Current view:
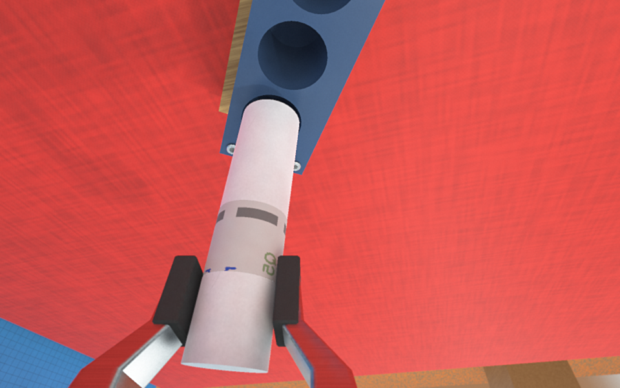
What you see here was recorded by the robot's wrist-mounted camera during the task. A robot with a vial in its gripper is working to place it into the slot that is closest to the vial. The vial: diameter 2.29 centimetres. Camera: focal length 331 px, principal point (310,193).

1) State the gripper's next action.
Tilt the vial's back end 12° closer to the camera, pivoting on its tip. Shift the vial 5.7 mm farther from the camera. Then guide it straight in.
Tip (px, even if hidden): (271,119)
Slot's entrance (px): (271,121)
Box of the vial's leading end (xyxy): [246, 99, 296, 136]
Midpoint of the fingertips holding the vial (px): (241,269)
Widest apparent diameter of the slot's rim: 60 px
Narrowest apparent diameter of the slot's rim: 50 px
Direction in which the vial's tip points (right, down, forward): [0.08, -0.85, 0.52]
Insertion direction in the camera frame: [0.00, -0.73, 0.69]
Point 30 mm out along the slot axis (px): (265,168)
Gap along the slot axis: 6.4 mm
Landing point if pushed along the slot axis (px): (272,110)
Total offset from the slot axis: 5.7 mm
